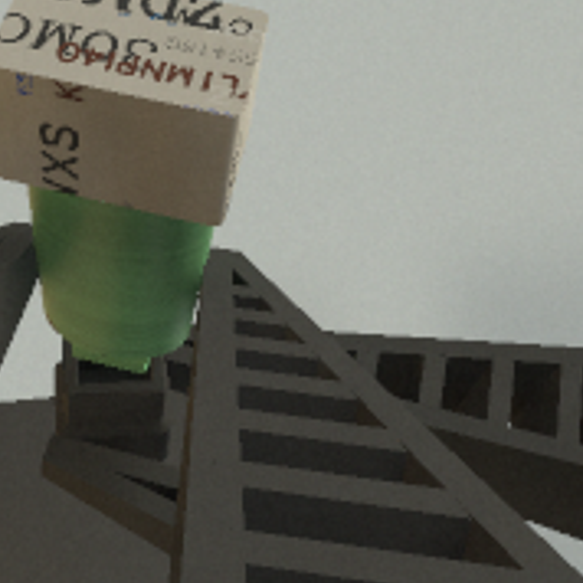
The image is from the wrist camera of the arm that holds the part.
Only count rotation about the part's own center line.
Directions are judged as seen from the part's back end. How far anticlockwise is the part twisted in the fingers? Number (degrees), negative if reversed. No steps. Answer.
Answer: -7
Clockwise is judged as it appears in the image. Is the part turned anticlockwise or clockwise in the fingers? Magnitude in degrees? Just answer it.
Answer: Clockwise, 7 degrees
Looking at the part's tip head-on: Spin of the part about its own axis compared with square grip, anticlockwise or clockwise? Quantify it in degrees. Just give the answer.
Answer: Anticlockwise, 7 degrees
